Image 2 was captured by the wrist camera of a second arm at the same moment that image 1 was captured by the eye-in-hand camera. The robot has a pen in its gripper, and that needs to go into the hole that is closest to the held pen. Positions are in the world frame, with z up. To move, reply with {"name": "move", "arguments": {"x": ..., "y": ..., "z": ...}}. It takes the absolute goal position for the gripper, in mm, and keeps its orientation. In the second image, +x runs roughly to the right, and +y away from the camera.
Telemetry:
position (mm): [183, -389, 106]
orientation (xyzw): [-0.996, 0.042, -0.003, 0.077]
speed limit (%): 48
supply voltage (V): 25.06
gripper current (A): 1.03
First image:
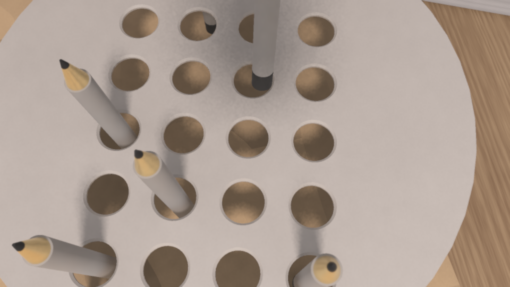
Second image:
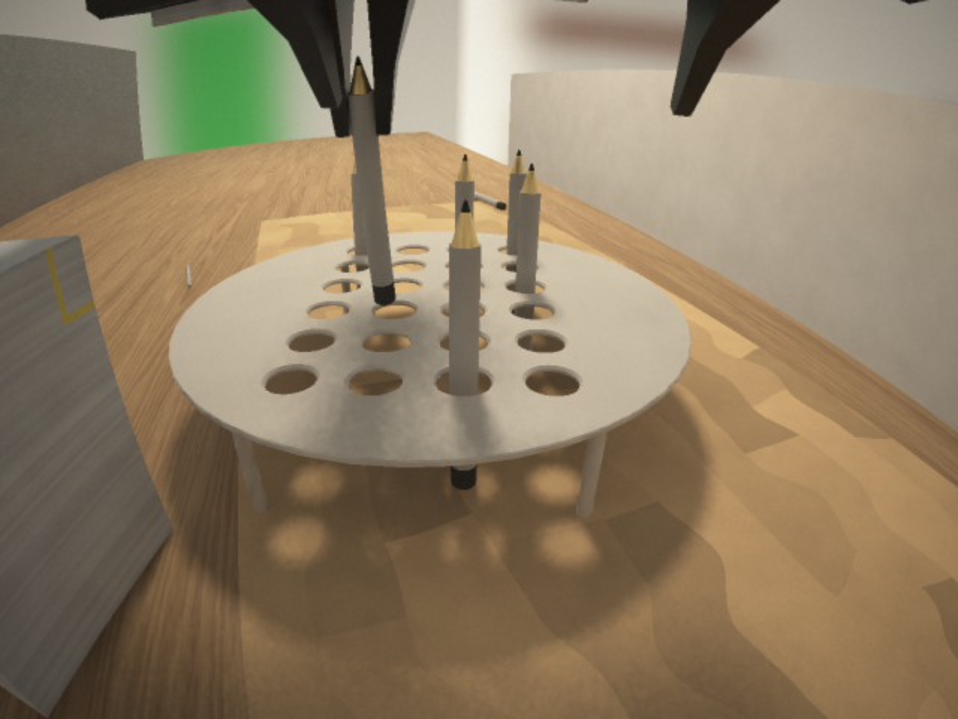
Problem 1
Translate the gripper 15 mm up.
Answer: {"name": "move", "arguments": {"x": 183, "y": -389, "z": 121}}
